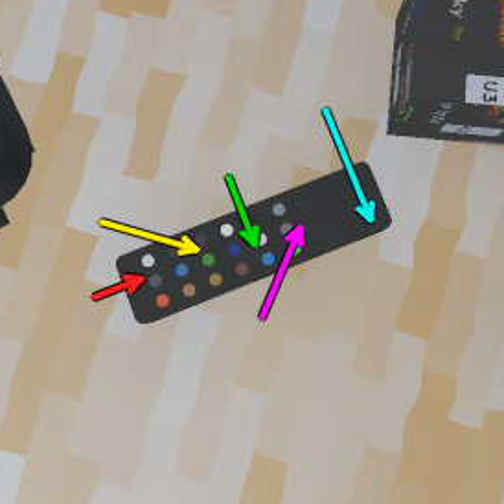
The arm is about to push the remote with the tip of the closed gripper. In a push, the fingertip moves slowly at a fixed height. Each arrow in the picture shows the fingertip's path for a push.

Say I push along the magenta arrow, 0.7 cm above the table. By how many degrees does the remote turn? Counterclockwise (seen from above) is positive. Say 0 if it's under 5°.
16
